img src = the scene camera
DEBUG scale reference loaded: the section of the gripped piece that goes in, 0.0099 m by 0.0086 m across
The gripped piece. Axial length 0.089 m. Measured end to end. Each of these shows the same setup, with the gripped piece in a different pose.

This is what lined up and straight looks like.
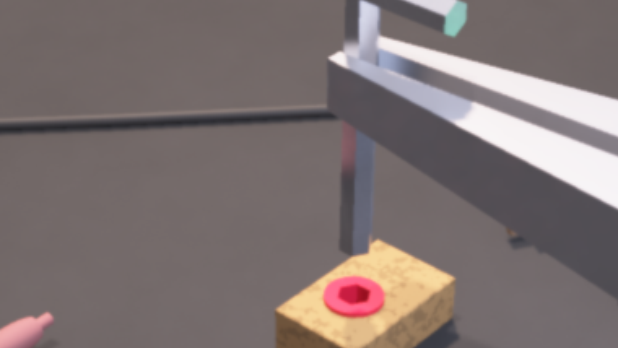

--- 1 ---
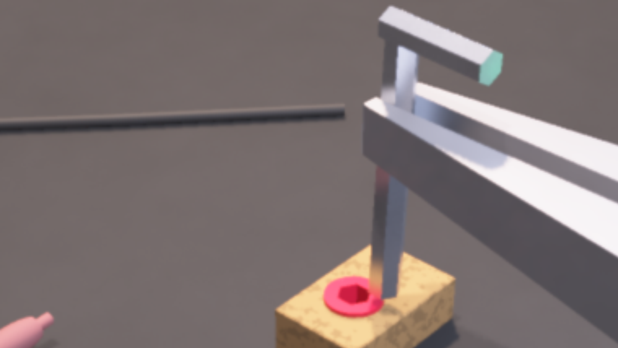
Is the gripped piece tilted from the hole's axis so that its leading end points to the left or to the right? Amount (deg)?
1° left

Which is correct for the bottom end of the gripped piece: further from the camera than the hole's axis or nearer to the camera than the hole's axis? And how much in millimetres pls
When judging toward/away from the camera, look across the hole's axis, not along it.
2.5 mm nearer

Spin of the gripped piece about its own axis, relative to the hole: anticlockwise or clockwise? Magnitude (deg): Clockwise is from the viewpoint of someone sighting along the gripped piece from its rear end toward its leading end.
3° clockwise

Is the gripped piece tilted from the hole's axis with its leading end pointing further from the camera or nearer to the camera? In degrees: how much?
2° nearer
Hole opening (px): [354, 294]

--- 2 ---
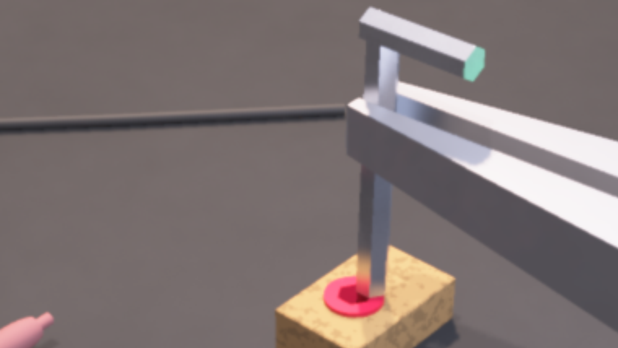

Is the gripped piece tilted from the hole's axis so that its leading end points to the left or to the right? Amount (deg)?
0°

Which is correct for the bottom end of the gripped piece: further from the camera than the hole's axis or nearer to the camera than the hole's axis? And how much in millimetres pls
1.6 mm further

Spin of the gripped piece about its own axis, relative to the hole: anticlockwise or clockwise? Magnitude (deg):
1° anticlockwise

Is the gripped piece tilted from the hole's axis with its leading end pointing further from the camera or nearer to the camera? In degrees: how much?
2° nearer
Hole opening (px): [354, 294]

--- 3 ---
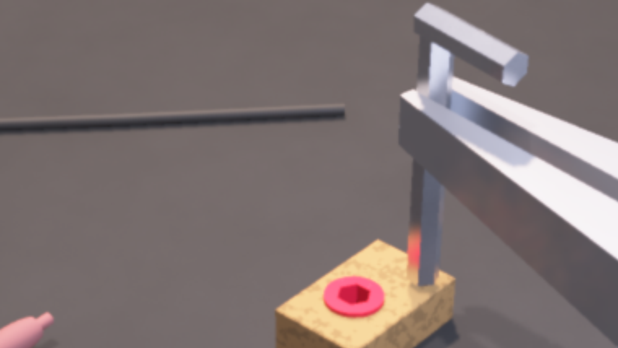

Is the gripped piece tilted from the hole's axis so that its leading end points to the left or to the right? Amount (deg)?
0°

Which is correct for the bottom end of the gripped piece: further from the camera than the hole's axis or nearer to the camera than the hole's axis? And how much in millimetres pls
9.1 mm further

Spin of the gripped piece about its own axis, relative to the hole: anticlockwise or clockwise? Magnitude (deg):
11° clockwise

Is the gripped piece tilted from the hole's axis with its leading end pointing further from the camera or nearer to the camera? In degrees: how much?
0°
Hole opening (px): [354, 294]

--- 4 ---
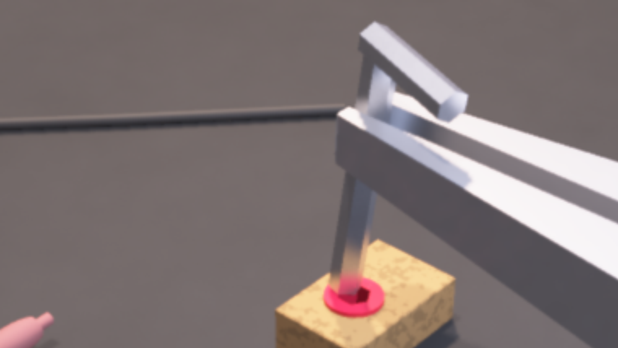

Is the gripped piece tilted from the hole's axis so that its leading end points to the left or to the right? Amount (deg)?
6° left

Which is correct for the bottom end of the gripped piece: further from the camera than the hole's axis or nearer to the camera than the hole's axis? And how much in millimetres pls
2.9 mm further

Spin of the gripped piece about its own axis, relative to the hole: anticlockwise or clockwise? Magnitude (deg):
14° clockwise

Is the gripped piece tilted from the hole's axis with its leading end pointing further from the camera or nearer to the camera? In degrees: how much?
5° further
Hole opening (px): [354, 294]

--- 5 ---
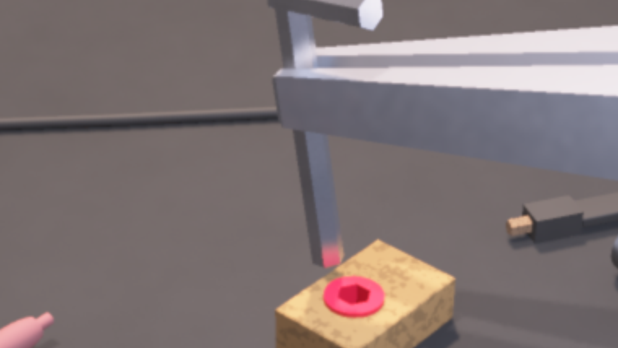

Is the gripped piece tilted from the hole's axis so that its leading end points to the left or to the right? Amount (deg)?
8° right

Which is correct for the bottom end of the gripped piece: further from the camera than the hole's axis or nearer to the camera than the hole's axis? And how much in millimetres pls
13.3 mm further

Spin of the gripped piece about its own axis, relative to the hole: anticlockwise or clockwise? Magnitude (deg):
2° clockwise

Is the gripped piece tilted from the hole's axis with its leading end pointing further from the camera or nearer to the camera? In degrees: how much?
7° nearer
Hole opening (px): [354, 294]

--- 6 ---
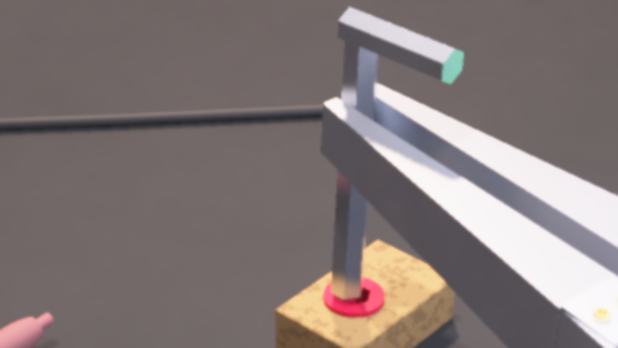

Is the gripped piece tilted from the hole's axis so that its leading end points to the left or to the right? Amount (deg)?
2° left

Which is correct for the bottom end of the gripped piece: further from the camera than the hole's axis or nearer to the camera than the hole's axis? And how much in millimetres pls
1.2 mm nearer

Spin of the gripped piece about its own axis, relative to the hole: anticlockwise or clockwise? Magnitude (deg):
0°

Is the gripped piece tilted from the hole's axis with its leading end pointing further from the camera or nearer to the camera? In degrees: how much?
2° nearer
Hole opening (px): [354, 294]

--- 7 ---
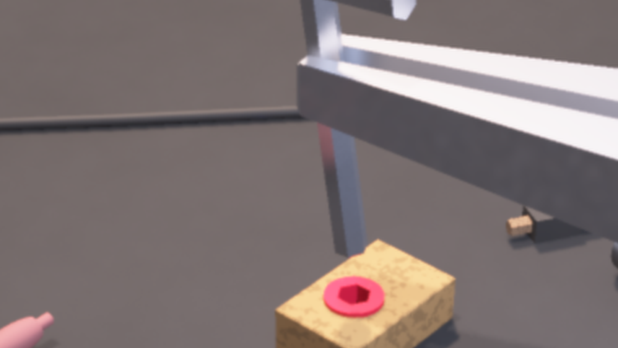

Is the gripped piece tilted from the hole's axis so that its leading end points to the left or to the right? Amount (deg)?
8° right

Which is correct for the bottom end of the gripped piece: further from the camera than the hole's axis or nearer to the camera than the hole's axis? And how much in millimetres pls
1.2 mm nearer

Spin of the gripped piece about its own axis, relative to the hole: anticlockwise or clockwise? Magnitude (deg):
0°

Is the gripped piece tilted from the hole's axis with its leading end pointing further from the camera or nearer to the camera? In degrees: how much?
2° nearer
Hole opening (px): [354, 294]
